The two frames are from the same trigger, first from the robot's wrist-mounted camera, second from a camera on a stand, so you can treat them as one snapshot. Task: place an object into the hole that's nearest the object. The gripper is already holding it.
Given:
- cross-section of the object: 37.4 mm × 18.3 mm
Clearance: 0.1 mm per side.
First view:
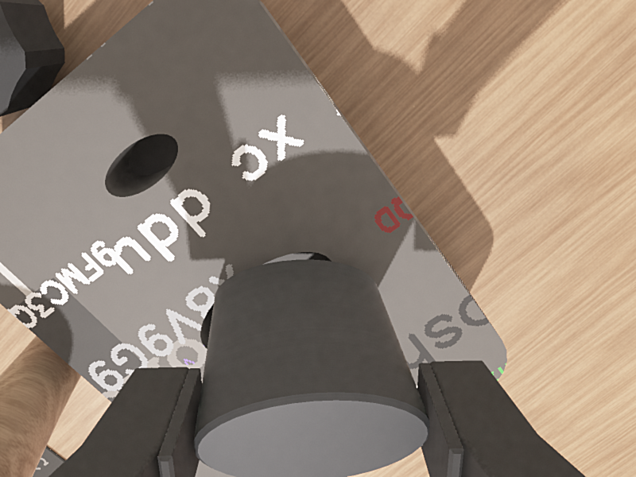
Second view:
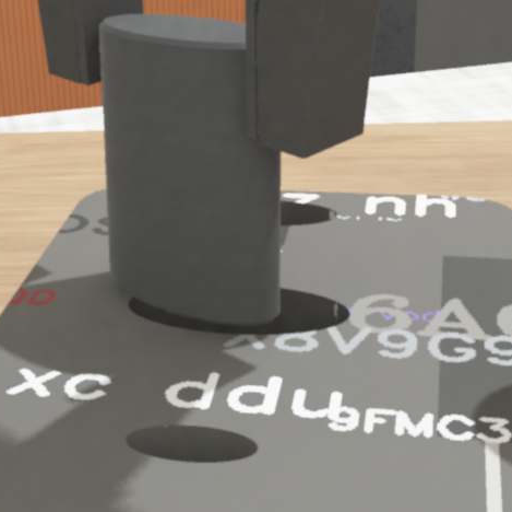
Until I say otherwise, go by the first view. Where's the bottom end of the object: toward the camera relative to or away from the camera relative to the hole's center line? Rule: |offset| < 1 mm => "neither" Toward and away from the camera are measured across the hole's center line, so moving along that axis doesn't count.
toward

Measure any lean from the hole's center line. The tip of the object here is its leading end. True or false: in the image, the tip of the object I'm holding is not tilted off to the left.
False

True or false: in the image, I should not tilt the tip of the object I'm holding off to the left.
True

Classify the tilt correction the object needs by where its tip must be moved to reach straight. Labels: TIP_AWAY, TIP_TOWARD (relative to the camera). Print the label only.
TIP_AWAY

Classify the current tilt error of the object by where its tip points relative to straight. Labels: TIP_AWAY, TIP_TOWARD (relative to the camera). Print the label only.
TIP_TOWARD

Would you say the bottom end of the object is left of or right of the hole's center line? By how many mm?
right, 7.0 mm

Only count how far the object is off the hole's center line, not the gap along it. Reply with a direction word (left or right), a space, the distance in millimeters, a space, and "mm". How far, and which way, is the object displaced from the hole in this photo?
right 7.0 mm

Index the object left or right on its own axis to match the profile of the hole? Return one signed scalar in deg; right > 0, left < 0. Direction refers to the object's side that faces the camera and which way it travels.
-36

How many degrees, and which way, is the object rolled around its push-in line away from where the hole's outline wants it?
36° clockwise.

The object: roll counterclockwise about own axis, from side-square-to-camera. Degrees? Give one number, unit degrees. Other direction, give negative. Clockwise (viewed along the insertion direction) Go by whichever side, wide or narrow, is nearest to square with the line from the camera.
-5
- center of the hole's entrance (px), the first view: [266, 305]
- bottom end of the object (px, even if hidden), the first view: [297, 293]
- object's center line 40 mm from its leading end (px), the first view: [312, 418]
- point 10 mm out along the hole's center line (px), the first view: [264, 327]
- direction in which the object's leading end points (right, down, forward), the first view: [-0.10, -0.42, 0.90]
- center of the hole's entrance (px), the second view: [237, 308]
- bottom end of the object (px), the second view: [191, 293]
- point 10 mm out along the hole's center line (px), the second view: [236, 254]
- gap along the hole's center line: 1.6 mm
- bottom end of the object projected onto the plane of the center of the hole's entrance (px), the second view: [191, 302]
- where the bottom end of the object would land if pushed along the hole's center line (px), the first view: [296, 290]
